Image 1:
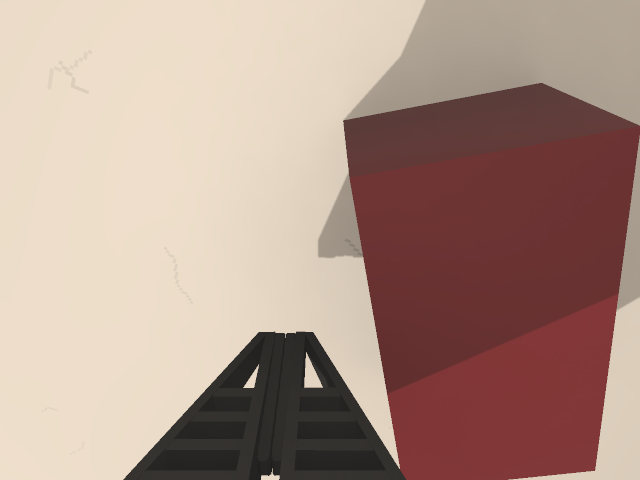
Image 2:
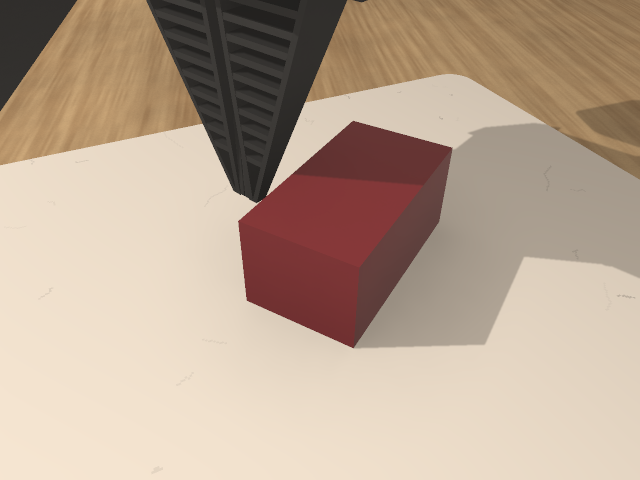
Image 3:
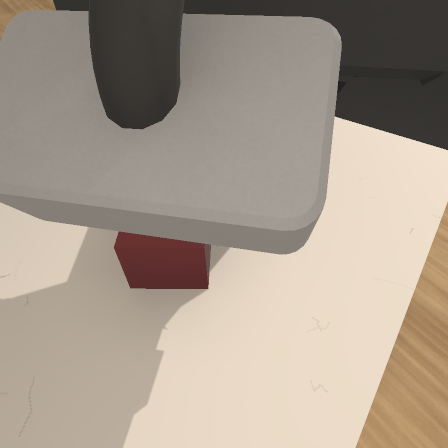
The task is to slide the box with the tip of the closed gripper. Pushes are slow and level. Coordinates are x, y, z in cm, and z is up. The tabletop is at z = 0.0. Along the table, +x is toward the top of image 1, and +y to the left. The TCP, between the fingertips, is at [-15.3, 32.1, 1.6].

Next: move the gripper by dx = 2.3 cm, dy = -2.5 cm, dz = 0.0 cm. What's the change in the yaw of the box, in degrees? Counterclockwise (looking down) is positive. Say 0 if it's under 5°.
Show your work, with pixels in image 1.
The push goes from [286, 340] to [409, 251].
In image 1, it goes mostly right.
The center of mass is at [469, 296].
The push's line passes above the center of mass.
Pushing right, above the center of mass, turns it clockwise.
Answer: -25
